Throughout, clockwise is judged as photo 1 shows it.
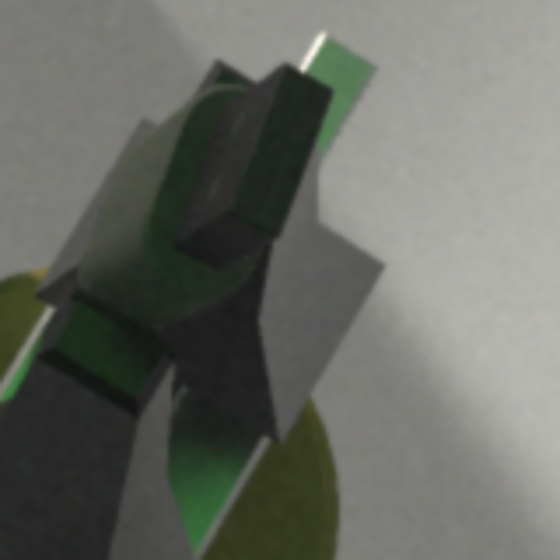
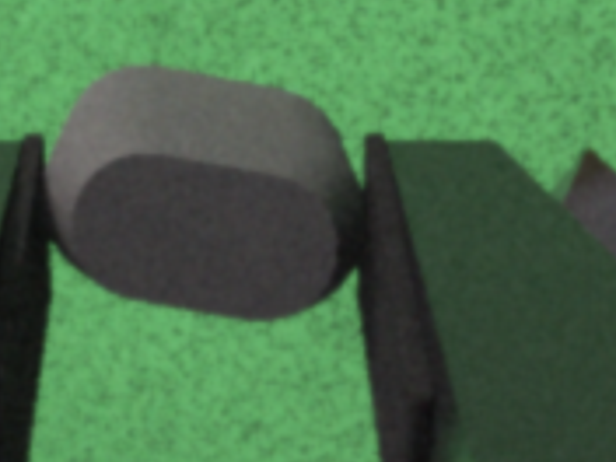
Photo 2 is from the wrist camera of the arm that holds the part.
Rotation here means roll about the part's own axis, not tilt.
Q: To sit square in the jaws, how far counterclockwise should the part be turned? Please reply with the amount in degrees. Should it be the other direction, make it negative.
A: -11
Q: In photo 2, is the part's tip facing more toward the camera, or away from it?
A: away
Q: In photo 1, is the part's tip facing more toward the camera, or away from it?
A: toward
